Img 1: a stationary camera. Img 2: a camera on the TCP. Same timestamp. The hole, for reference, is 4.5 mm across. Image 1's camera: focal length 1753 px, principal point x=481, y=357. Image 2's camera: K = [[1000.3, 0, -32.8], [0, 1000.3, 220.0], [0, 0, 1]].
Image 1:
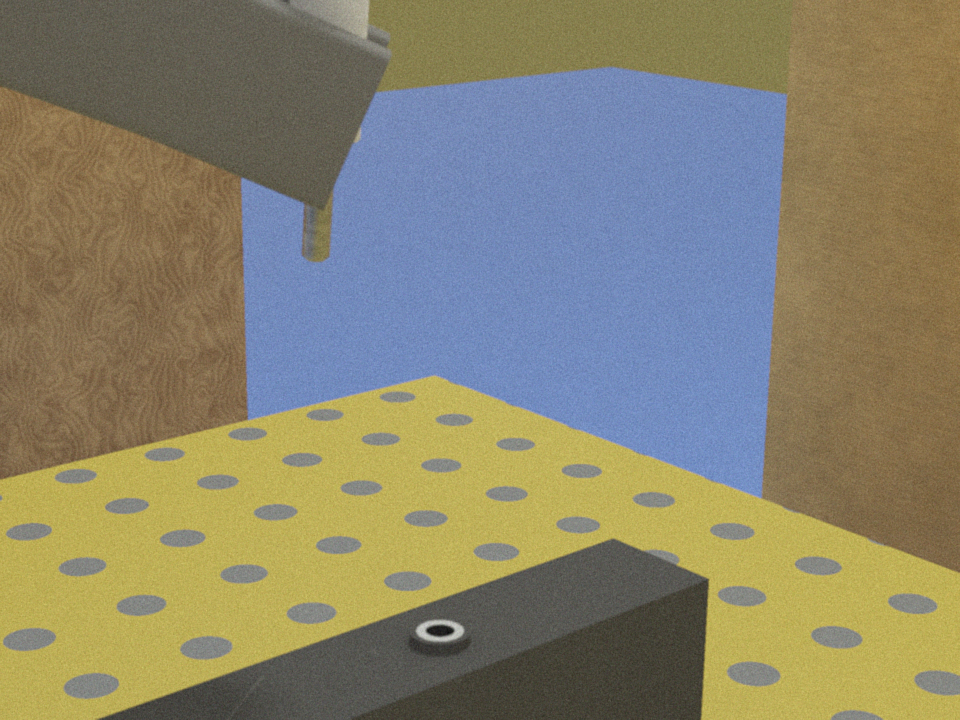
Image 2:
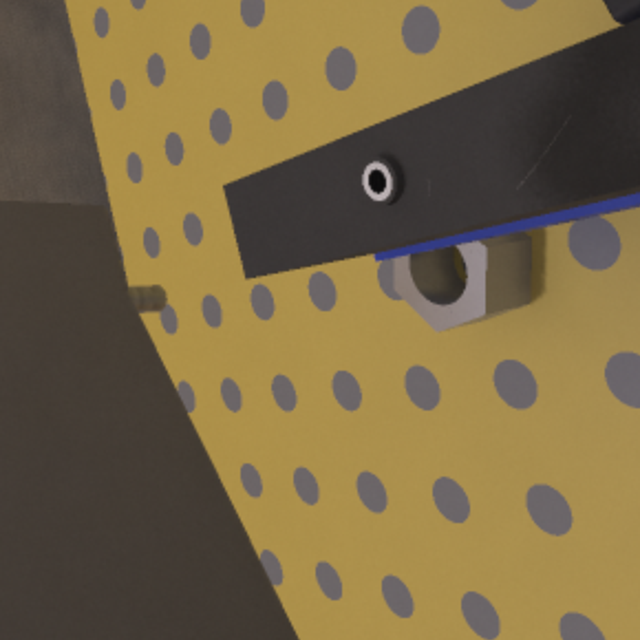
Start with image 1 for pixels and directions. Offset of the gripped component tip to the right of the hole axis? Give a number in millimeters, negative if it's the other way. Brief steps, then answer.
Leading end at x=315, y=258, hole at x=440, y=630
Gap along the axis ≈ 56.2 mm
Pushed straight in, it lands at x=321, y=623
Its miss has a component of 118.9 px left
Scale that way ≈ 6.71 px/mm
Offset = 118.9 / 6.71 = 17.7 mm
=> -17.7

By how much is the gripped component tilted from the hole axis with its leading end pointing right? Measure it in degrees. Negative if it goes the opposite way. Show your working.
Leading end at x=315, y=258
30 mm back along its center line: x=326, y=48
If it were straight, that would be at x=312, y=43
The difference has a component of 15.5 px right
At about 7.45 px/mm, that's 15.5 / 7.45 = 2.1 mm
Its tail end leans asin(2.1 / 30) = 4° that way, so its leading end points left
=> -4

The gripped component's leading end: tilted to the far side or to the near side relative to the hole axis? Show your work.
If it were straight, the gripped component would be seen about 76° from end-on
It's seen about 70° from end-on
Its tail end leans 76 - 70 = 6° to the near side, so its leading end points to the far side
=> Far side

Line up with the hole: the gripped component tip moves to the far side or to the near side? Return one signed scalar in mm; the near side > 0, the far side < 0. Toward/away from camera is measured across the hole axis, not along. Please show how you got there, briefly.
Image 1: leading end at x=315, y=258, hole at x=440, y=630
Image 2: leading end at x=162, y=298, hole at x=377, y=181
Let g be the gap along the axis, d the offset away from image 1's camera, and s the offset to the right in image 1
s ≈ -17.7 mm
In image 1 it looks 51.6 mm out along the axis: 0.9 g + 0.44 d + 0.02 s = 51.6
In image 2 it looks 11.8 mm across the axis (down is positive): 0.85 d - 0.52 s = 11.8
Solving: g = 56.2 mm, d = 3.1 mm
=> 3.1

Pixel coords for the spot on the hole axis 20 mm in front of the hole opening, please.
x=440, y=505

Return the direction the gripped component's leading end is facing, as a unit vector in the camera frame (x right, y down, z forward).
[-0.09, 0.92, 0.39]

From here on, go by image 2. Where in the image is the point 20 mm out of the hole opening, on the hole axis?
x=287, y=196

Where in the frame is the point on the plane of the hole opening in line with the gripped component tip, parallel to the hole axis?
x=448, y=240

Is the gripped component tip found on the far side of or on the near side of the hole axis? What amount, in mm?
Near side, 13.0 mm

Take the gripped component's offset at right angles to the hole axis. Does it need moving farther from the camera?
Yes.
